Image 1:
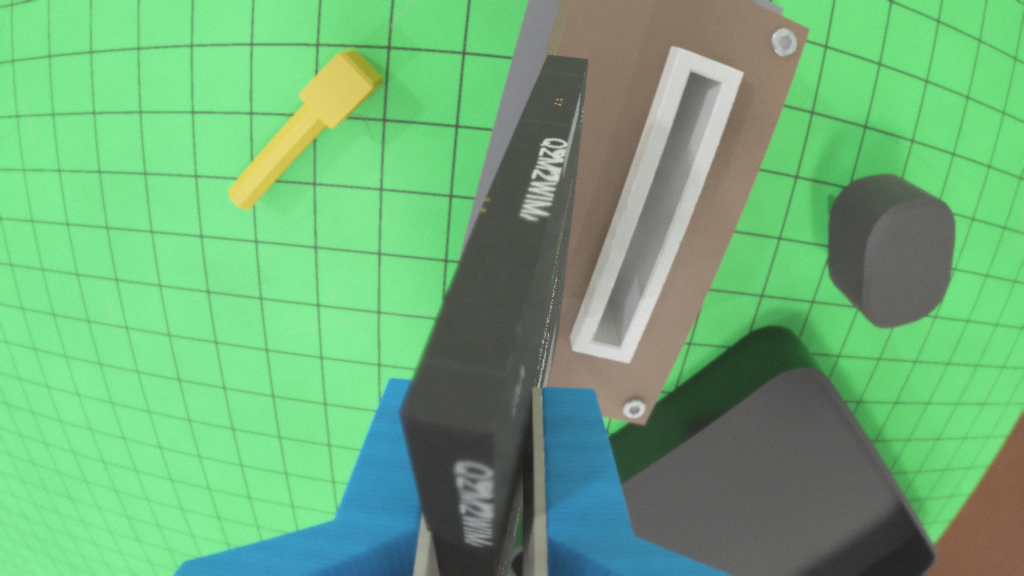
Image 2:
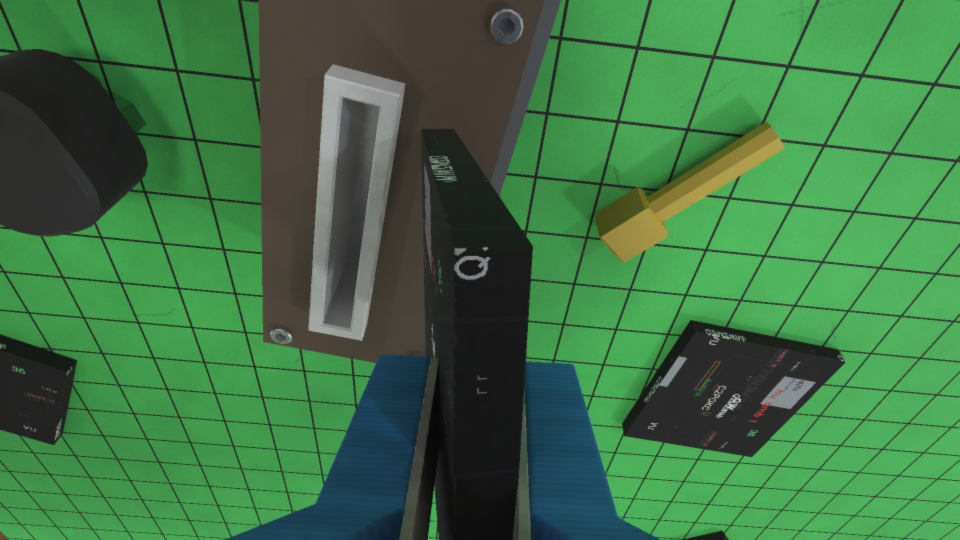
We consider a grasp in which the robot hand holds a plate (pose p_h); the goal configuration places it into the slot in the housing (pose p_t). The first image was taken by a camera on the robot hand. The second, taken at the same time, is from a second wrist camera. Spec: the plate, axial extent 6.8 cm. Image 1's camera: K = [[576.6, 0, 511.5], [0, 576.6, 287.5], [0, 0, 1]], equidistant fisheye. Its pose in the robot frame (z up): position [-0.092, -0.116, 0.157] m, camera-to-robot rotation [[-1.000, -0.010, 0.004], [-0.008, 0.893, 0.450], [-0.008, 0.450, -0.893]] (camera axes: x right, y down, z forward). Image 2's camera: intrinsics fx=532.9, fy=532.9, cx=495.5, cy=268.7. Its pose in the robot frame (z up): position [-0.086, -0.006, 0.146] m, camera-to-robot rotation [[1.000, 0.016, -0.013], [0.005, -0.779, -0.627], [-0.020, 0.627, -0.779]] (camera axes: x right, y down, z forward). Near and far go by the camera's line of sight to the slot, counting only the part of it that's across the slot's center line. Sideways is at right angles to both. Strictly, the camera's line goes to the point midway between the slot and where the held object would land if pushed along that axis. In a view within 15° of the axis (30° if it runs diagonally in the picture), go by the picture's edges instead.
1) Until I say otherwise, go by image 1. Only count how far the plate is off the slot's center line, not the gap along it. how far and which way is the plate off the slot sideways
17.9 mm left
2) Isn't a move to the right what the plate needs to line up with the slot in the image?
Yes
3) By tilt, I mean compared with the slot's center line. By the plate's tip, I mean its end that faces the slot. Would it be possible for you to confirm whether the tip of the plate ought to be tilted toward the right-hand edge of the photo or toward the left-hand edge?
It ought to be tilted toward the left-hand edge.
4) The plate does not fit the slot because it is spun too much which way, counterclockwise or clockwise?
counterclockwise
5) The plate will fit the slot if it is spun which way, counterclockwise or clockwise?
clockwise
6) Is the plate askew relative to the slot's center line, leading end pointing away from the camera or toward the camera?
toward
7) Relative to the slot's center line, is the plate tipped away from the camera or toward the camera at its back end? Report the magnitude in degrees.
away, 10°
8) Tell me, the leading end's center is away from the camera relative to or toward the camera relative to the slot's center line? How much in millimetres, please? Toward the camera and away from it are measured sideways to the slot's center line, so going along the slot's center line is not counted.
toward, 13.3 mm
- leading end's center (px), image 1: (555, 214)
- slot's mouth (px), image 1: (655, 220)
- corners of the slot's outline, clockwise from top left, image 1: (691, 71), (723, 83), (621, 348), (592, 341)
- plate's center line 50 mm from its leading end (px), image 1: (498, 442)
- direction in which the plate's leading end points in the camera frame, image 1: [0.20, -0.67, 0.72]
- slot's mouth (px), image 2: (346, 233)
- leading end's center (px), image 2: (438, 274)
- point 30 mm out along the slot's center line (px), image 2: (307, 325)
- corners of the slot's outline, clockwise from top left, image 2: (341, 98), (379, 108), (349, 330), (322, 324)
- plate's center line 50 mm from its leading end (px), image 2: (465, 419)
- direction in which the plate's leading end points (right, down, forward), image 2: [-0.17, -0.38, 0.91]
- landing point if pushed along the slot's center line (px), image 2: (443, 249)
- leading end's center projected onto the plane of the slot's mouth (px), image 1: (552, 199)
